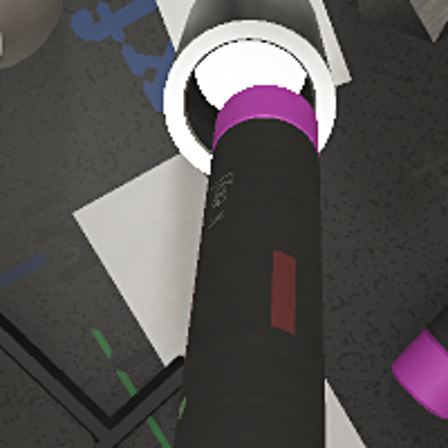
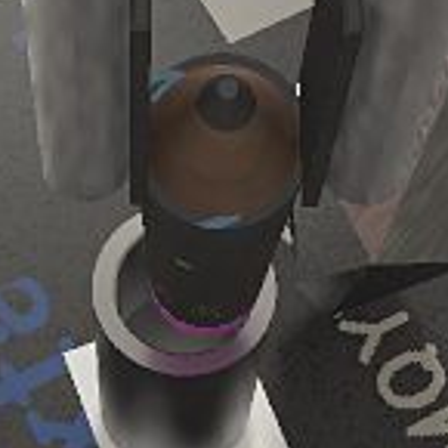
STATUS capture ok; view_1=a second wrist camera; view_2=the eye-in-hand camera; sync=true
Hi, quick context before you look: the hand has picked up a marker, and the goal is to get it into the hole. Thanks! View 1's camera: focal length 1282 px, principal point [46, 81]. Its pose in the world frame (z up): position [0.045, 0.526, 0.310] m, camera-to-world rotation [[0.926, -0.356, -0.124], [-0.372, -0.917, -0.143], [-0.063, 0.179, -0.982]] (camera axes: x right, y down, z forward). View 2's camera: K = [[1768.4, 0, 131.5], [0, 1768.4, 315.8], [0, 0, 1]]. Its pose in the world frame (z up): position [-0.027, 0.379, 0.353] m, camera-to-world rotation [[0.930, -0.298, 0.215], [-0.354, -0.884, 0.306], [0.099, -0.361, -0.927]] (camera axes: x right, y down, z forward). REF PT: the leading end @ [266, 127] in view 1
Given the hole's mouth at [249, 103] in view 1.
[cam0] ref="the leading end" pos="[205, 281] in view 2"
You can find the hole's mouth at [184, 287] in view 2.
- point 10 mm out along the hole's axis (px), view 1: [248, 116]
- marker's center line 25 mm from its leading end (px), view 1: [263, 198]
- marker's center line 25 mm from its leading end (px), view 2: [207, 261]
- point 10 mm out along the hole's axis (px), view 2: [185, 267]
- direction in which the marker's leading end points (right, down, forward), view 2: [0.03, 0.11, 0.99]
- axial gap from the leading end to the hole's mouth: 9.0 mm
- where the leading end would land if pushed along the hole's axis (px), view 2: [203, 299]
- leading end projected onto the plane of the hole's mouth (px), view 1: [266, 115]

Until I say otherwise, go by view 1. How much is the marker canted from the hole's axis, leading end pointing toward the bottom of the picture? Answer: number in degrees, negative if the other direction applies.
-13

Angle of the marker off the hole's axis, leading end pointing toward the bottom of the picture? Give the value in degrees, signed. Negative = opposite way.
-13

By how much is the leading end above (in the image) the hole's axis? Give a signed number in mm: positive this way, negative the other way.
-2.1

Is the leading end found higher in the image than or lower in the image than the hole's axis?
lower

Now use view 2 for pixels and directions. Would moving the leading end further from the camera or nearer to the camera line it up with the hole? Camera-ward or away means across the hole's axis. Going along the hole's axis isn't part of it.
further

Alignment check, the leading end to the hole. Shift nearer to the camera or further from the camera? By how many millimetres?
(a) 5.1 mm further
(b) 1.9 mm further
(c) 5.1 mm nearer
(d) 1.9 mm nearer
b
